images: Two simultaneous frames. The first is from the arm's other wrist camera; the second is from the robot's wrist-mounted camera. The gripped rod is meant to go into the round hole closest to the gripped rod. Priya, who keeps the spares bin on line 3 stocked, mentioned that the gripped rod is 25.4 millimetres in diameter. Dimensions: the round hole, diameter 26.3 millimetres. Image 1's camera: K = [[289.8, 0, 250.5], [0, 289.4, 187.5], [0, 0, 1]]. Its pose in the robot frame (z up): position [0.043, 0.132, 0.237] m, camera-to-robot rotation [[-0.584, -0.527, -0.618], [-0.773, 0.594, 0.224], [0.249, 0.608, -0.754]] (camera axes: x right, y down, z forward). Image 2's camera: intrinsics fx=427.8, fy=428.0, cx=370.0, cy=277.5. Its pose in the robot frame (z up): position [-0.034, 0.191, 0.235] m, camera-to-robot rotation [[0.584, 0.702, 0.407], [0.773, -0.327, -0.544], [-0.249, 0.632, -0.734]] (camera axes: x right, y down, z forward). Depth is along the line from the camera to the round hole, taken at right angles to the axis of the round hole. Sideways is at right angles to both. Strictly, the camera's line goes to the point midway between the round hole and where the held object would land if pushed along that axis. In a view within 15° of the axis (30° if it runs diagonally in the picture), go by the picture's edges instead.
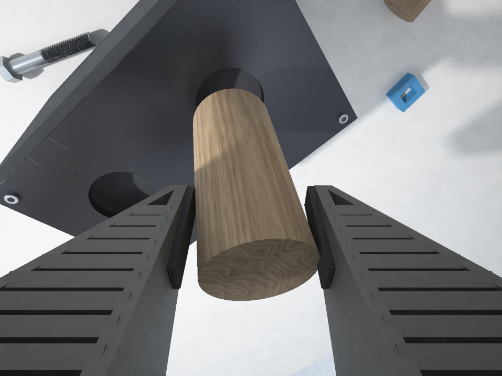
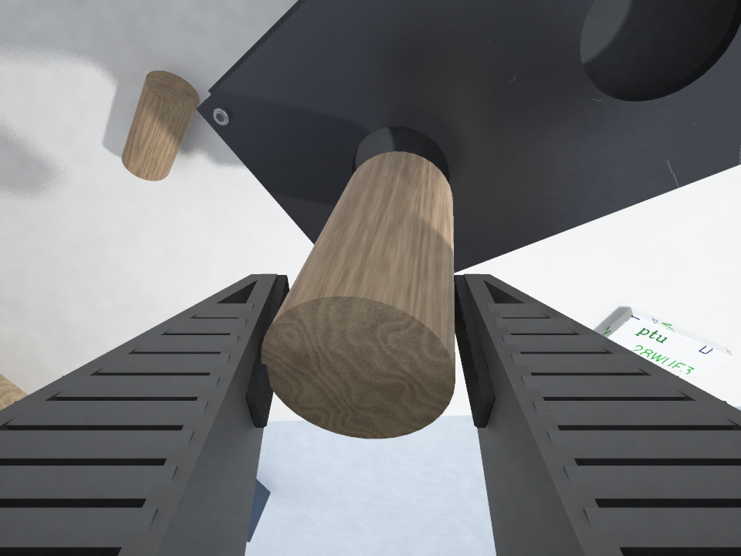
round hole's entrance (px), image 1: (230, 103)
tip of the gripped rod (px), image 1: (231, 124)
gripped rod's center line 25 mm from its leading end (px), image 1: (241, 175)
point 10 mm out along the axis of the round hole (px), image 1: (236, 114)
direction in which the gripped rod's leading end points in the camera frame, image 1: [-0.15, -0.71, 0.68]
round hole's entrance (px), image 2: (399, 175)
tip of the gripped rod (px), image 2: (398, 205)
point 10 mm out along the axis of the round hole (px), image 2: (391, 194)
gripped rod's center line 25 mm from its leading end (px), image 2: (384, 259)
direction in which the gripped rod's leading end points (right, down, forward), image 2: [0.15, -0.54, 0.83]
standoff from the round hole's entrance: 15.5 mm
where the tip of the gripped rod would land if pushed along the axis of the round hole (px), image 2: (410, 175)
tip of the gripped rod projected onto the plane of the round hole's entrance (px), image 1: (223, 105)
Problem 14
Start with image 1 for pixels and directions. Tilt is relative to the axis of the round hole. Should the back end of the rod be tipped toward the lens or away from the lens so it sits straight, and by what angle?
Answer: Toward the lens, 5°
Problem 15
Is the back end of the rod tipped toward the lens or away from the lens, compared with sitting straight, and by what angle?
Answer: Away from the lens, 5°
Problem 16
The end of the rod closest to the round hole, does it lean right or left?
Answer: It leans right.
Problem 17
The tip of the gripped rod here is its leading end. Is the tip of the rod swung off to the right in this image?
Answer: Yes.
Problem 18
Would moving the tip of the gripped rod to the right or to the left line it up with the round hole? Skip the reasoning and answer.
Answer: right
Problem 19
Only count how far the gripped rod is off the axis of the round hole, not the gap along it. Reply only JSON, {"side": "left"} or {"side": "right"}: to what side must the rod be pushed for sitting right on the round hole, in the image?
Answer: {"side": "right"}
